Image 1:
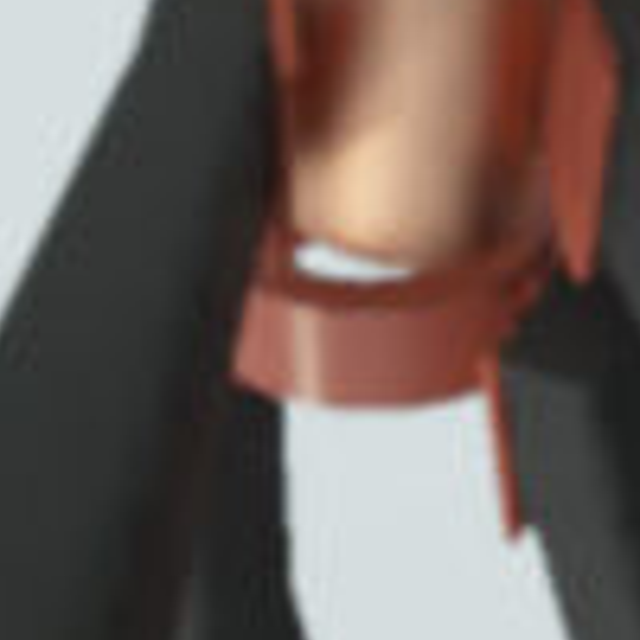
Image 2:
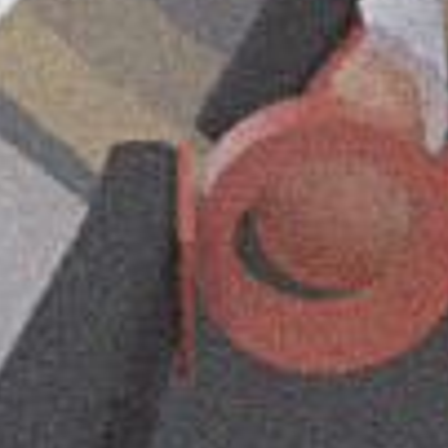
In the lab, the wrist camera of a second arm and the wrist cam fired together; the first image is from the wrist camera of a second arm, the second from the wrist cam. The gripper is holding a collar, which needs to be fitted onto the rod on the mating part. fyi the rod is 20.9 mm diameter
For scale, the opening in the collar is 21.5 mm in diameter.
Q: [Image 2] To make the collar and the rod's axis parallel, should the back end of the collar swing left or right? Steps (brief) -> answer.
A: Leading end at [318, 218]
10 mm back along its center line: [328, 249]
If it were straight, that would be at [313, 255]
The difference has a component of 14.5 px right
At about 9.04 px/mm, that's 14.5 / 9.04 = 1.6 mm
Its back end leans asin(1.6 / 10) = 9° that way, so its leading end points left
Final answer: Left
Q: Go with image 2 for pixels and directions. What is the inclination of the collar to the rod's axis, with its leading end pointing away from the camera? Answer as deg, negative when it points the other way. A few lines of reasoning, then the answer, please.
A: Leading end at [318, 218]
10 mm back along its center line: [328, 249]
If it were straight, that would be at [313, 255]
The difference has a component of 6.6 px towards the camera
At about 7.99 px/mm, that's 6.6 / 7.99 = 0.8 mm
Its back end leans asin(0.8 / 10) = 5° that way, so its leading end points away from the camera
Final answer: 5
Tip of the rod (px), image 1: [404, 185]
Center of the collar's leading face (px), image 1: [376, 203]
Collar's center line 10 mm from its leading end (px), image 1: [381, 300]
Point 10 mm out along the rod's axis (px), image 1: [396, 273]
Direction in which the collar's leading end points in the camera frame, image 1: [-0.09, -0.88, -0.47]
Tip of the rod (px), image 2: [339, 213]
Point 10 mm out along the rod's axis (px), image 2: [334, 248]
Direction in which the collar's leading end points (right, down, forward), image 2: [0.01, -0.34, 0.94]
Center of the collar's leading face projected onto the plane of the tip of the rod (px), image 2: [320, 209]
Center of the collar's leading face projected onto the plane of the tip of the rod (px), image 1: [378, 177]
